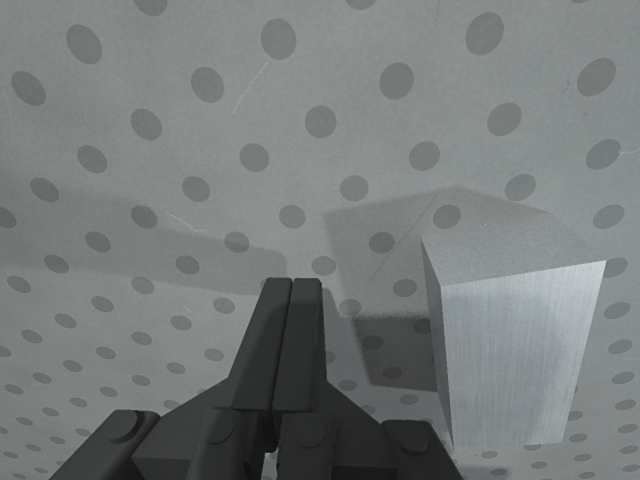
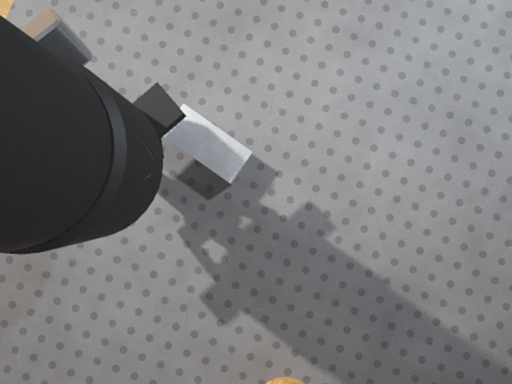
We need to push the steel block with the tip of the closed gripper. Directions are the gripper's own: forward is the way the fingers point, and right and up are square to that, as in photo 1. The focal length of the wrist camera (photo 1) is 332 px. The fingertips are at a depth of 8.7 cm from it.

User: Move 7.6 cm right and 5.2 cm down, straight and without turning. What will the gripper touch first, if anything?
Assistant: The steel block

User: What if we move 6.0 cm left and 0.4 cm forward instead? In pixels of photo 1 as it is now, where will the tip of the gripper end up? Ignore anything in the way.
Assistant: [83, 284]
